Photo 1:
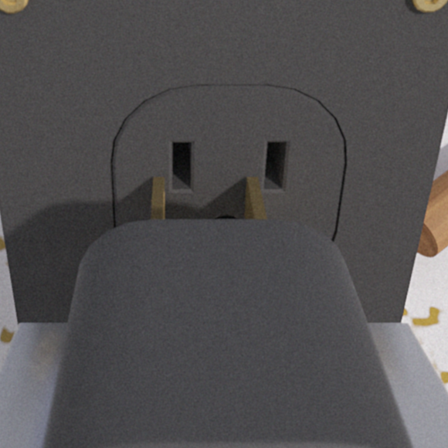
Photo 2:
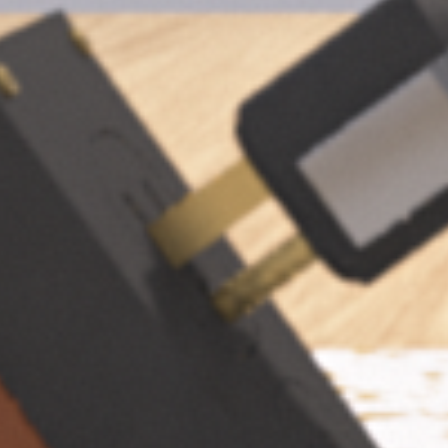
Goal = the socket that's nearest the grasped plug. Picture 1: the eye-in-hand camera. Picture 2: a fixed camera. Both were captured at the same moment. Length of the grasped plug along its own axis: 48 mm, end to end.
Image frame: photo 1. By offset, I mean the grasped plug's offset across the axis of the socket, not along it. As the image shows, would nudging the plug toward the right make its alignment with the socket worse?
No
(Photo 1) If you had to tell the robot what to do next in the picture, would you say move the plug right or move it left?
I'd say move it right.
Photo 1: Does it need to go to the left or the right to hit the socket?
right
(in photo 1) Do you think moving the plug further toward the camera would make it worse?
No
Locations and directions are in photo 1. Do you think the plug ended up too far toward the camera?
No
